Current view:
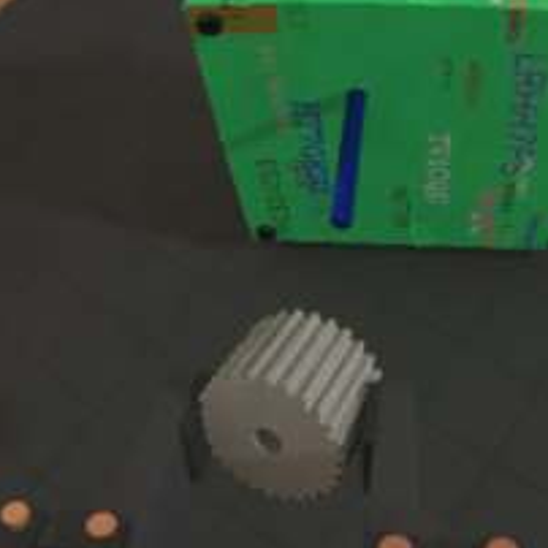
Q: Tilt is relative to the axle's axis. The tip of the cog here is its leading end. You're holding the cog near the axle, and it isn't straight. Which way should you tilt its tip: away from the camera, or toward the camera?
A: toward
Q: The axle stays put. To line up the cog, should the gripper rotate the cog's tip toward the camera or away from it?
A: Rotate the tip 26° toward the camera.
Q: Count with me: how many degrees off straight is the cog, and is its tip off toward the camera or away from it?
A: 26 degrees, away from the camera.
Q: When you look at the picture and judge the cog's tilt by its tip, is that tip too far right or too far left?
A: The tip is too far right.
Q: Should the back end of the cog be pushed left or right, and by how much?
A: Right, 19°
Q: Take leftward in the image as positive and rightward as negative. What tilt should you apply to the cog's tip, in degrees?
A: 19°
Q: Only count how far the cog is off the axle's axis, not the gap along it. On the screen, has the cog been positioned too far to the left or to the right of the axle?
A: It has been positioned too far to the left.
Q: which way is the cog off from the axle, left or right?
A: left
